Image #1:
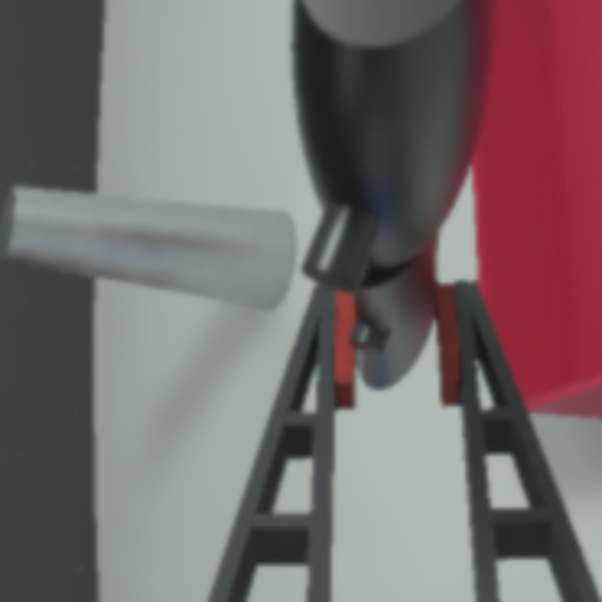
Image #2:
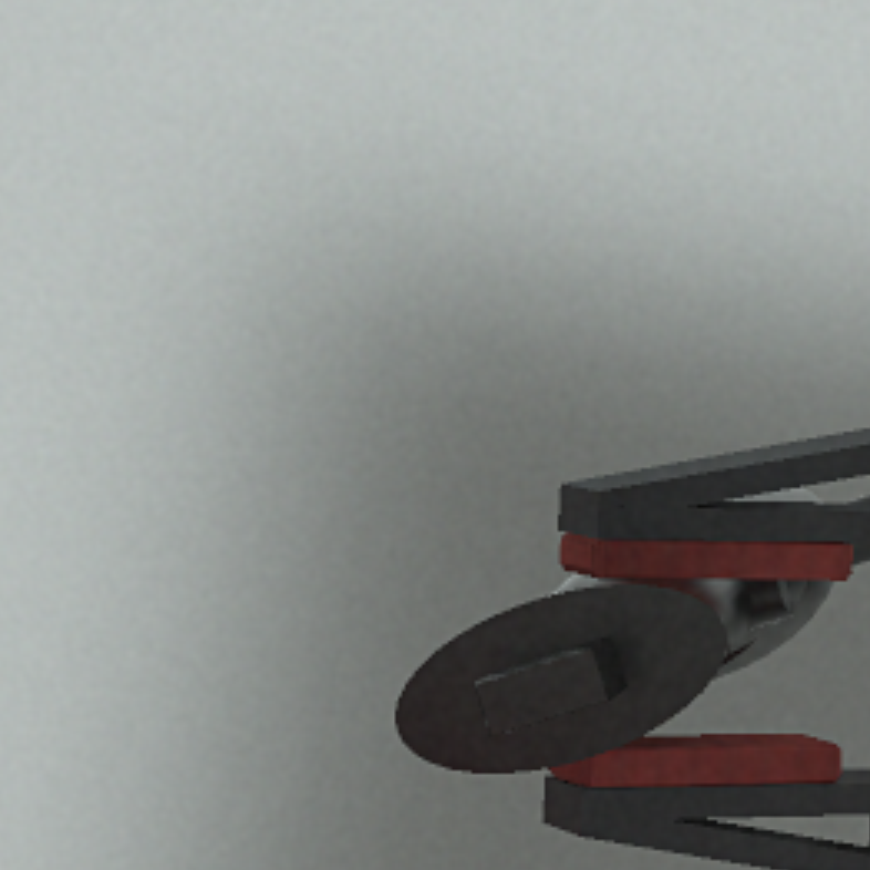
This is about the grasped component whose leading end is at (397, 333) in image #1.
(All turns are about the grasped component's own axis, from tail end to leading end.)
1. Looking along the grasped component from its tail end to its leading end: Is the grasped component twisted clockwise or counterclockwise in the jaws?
Clockwise
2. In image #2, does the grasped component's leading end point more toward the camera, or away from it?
Toward
